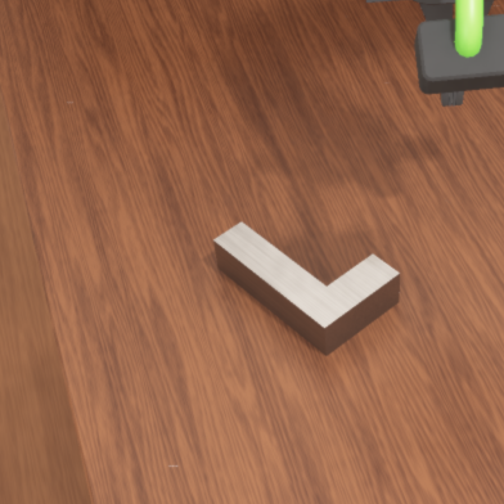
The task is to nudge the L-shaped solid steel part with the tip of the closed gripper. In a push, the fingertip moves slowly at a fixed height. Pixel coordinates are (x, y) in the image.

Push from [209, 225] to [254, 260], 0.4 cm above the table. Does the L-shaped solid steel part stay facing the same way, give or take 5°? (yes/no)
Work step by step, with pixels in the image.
In the image, it goes mostly right.
The center of mass is at [304, 289]. Projected to the push's height, it's at [305, 299].
The push's line passes through the center of mass.
Pushing right, through the center of mass, slides it with almost no turn.
Answer: yes
